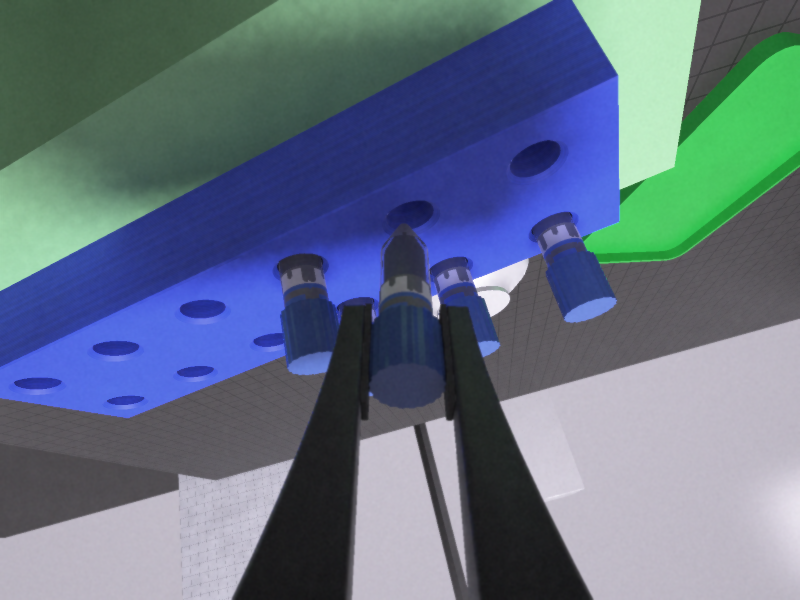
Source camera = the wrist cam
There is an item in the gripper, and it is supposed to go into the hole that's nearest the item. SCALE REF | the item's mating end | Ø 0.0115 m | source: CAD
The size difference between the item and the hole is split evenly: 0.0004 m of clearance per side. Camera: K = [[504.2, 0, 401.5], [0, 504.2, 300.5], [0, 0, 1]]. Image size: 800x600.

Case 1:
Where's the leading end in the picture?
[403, 227]
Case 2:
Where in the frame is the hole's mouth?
[411, 219]
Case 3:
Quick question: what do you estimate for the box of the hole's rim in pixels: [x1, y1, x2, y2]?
[387, 204, 435, 234]
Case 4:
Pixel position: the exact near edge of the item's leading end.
[402, 223]
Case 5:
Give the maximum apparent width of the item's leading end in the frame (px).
11 px
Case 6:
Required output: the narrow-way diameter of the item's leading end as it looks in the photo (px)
9 px
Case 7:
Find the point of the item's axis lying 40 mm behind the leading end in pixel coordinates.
[406, 348]
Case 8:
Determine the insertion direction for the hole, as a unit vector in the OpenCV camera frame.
[-0.23, -0.87, 0.44]
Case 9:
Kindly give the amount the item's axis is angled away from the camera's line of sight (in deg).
37°
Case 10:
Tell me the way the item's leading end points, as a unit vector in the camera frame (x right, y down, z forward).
[-0.01, -0.70, 0.71]
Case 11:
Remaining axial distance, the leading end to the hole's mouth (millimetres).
0.7 mm
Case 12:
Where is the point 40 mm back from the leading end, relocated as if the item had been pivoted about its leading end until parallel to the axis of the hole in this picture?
[445, 373]
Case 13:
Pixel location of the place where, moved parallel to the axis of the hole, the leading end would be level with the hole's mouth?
[403, 225]
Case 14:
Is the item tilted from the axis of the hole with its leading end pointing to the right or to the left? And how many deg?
right, 9°
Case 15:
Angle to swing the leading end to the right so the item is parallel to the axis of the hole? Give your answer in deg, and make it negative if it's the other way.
-9
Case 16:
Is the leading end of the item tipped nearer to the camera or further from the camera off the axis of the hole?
further
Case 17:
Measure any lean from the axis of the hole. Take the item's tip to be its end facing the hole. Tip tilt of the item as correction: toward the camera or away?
As correction, the tip should be tilted 21° toward the camera.
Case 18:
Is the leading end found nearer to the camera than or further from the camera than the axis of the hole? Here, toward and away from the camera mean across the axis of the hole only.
further
